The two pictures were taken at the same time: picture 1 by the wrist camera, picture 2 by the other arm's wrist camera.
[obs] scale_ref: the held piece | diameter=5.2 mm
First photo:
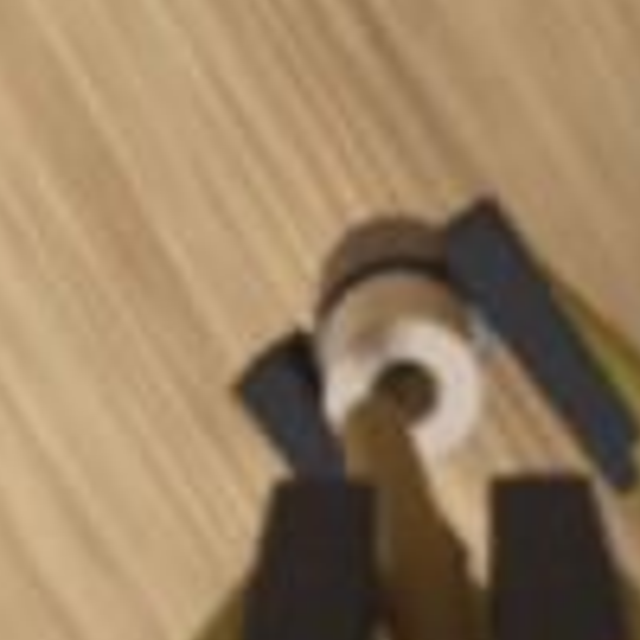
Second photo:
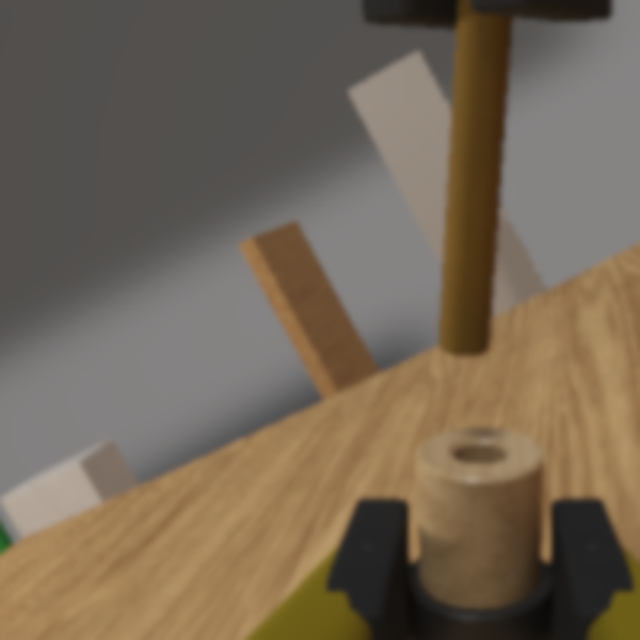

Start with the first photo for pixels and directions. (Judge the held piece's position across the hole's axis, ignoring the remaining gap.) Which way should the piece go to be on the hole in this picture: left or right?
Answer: right
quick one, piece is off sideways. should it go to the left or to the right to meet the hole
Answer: to the right
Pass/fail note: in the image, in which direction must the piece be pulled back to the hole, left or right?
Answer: Right
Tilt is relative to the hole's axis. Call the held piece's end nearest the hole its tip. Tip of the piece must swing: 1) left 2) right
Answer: 2
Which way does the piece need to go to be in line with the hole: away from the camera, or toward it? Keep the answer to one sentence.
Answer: It needs to go away from the camera.
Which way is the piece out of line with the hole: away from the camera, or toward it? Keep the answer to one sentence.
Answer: It is out of line toward the camera.
